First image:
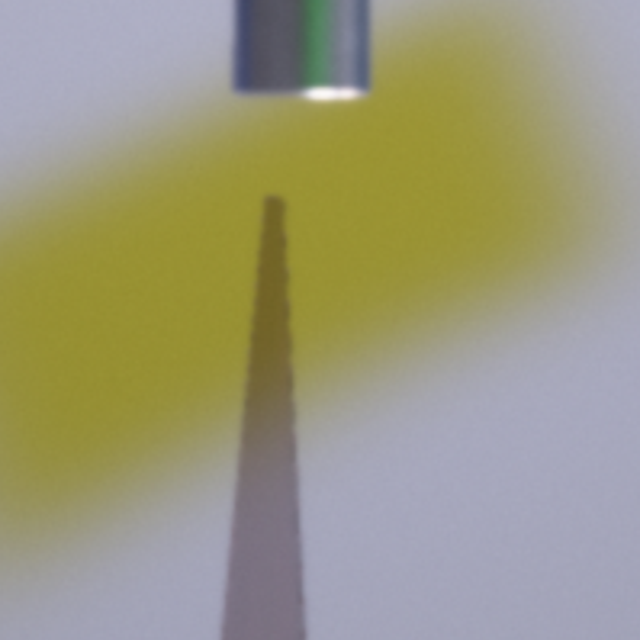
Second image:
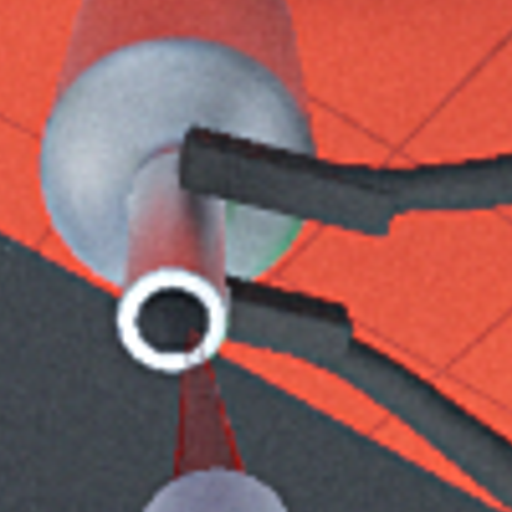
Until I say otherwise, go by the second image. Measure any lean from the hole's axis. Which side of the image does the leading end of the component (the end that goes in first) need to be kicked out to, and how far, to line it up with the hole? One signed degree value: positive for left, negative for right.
-2.7°
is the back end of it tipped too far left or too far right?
right
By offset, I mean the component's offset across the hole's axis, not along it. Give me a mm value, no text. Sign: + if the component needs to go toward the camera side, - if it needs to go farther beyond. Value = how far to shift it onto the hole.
-1.7
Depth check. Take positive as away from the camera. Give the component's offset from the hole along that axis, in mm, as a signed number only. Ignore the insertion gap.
-1.7
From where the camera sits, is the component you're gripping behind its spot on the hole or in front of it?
In front
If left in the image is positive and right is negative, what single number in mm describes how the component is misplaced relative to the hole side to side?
-2.4 mm
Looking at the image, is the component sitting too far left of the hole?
No
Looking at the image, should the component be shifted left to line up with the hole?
Yes
